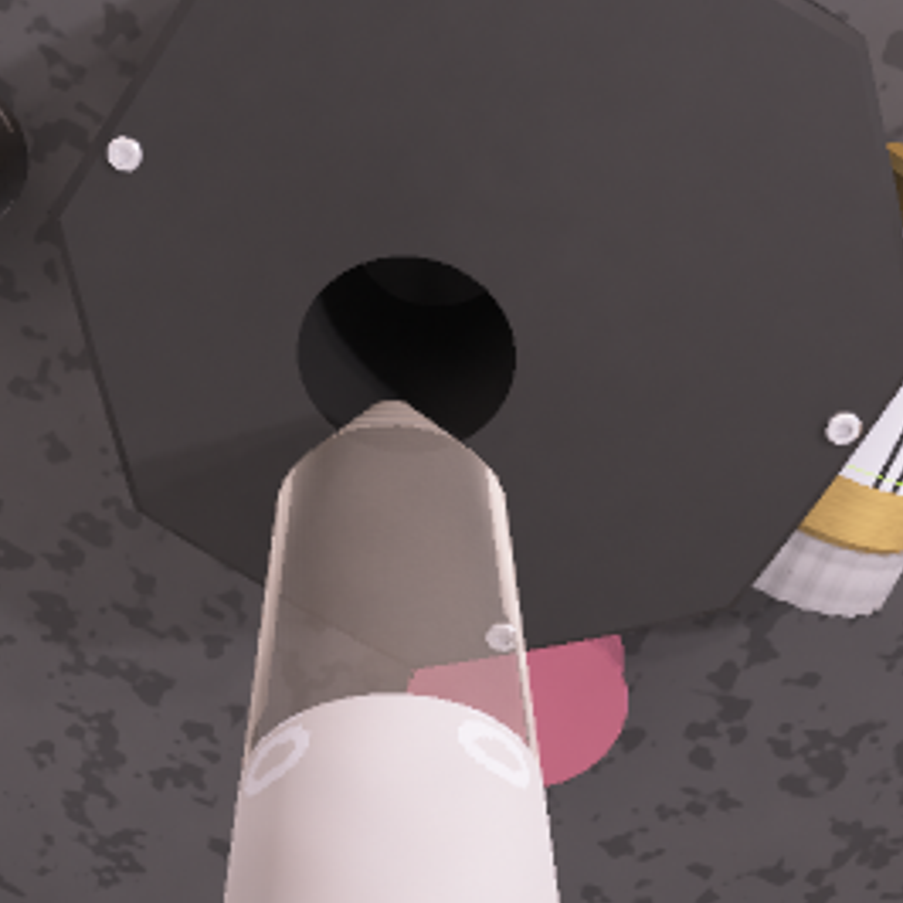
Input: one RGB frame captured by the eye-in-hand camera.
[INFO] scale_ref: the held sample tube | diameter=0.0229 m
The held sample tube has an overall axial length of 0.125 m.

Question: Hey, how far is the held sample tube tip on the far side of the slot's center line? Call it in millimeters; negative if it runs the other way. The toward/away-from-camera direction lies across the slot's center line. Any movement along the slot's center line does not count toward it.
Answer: 4.7
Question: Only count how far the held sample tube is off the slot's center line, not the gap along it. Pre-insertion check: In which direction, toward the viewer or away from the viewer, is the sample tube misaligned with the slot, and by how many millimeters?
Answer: Away from the viewer, 4.7 mm
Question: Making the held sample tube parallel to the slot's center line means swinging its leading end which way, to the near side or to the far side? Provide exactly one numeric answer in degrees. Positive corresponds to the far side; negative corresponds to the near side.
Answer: 5
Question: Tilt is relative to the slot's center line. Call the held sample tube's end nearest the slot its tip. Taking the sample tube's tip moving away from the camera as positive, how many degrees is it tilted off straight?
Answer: -5°
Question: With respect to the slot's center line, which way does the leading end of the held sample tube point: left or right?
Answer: Left
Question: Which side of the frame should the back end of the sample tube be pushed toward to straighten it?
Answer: Left
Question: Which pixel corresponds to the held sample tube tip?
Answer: (391, 421)
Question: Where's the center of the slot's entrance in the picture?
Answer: (405, 357)
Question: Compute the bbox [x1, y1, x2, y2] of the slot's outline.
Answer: [297, 256, 515, 453]
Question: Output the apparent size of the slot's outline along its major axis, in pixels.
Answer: 219 px
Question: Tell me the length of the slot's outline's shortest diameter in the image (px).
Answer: 196 px
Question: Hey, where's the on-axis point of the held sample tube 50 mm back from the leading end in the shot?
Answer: (391, 702)
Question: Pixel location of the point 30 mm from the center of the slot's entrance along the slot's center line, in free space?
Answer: (381, 461)
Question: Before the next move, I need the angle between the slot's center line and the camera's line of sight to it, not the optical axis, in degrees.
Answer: 21°
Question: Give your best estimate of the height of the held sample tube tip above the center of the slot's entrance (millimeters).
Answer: 9.0 mm
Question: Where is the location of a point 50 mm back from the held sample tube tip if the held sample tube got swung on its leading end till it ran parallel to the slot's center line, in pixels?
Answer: (336, 648)
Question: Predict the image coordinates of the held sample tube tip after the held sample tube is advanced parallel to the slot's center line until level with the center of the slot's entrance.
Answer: (398, 392)
